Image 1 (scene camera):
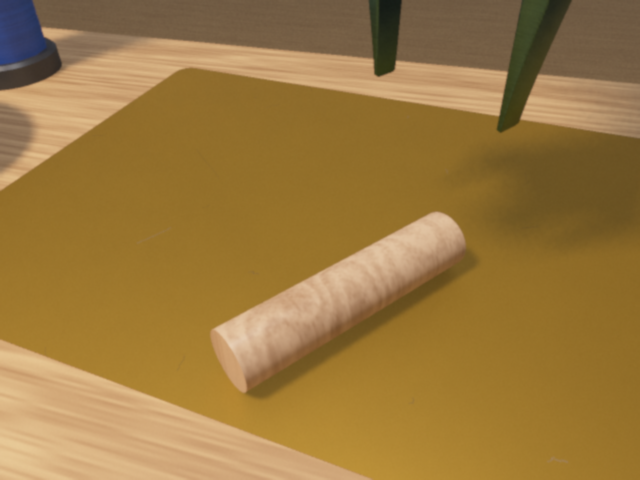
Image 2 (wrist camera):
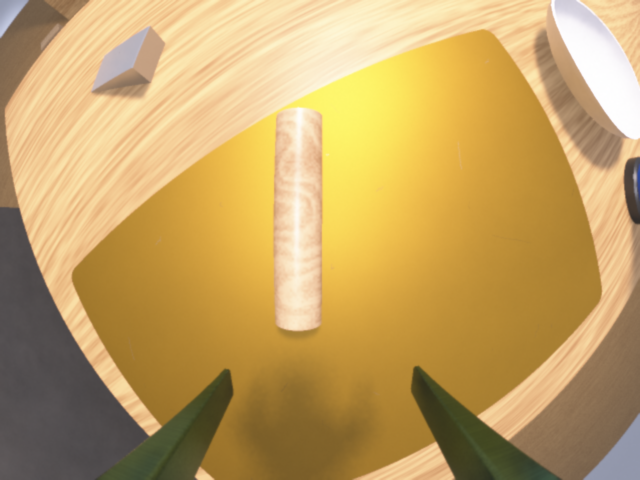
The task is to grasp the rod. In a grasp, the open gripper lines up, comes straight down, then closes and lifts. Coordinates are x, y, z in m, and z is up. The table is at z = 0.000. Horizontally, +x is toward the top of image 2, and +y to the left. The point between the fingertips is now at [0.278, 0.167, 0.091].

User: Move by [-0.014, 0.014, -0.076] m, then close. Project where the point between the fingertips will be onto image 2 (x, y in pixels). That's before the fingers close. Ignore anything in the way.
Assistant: [300, 340]

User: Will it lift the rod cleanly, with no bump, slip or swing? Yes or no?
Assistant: No
